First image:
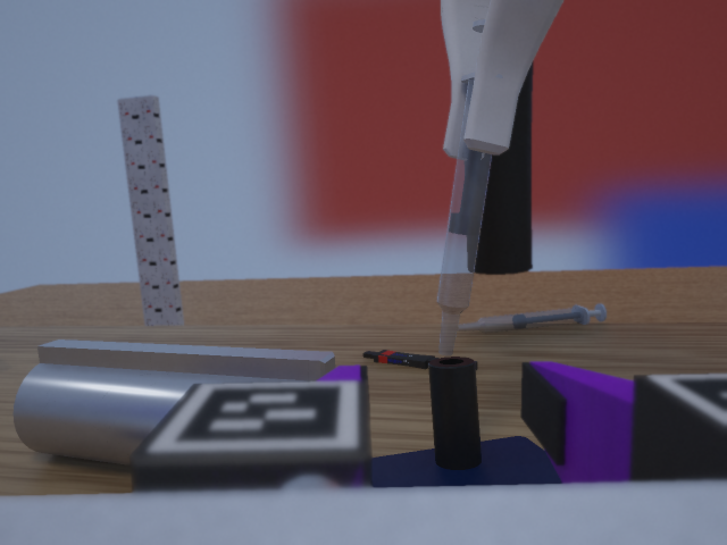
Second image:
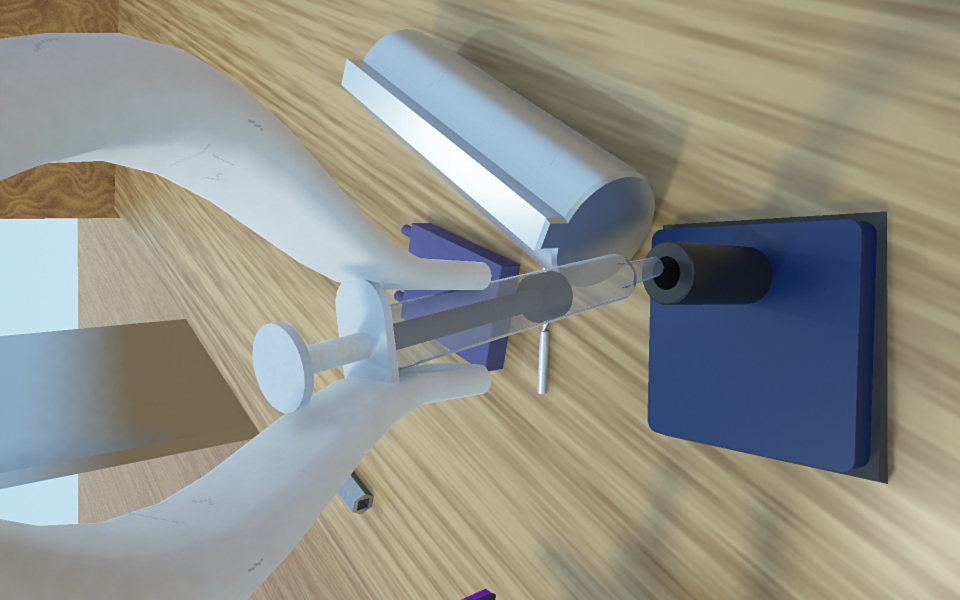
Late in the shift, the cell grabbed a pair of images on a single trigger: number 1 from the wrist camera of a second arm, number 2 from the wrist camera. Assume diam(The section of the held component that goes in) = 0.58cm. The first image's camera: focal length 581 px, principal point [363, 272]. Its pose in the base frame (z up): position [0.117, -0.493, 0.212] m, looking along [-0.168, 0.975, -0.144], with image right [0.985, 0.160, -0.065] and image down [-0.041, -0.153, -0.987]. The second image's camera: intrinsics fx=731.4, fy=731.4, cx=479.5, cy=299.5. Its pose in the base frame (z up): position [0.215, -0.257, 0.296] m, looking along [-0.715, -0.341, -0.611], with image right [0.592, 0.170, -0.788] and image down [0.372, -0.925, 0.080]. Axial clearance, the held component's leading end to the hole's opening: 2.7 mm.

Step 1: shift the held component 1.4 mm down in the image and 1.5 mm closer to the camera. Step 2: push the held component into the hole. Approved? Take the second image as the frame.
No. Swing the held component's back end 9° up in the image and 10° farther from the camera, pivoting on its tip. Then make that move, and slide it straight in.
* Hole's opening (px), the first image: [451, 361]
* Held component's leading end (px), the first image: [445, 353]
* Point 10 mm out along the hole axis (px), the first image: [449, 332]
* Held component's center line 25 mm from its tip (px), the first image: [456, 281]
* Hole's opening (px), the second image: [666, 273]
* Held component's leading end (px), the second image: [654, 266]
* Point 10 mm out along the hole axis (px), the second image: [639, 272]
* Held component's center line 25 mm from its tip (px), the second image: [597, 282]
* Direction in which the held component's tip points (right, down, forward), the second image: [0.67, -0.17, 0.72]
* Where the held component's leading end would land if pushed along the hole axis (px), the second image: [661, 267]
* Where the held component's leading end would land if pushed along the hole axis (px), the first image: [445, 361]
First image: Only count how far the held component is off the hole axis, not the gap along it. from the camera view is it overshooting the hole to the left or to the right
to the left
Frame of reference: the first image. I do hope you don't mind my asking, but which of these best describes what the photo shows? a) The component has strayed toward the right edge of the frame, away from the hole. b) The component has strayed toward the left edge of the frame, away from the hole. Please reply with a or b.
b
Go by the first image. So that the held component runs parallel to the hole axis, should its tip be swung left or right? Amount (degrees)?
12° right
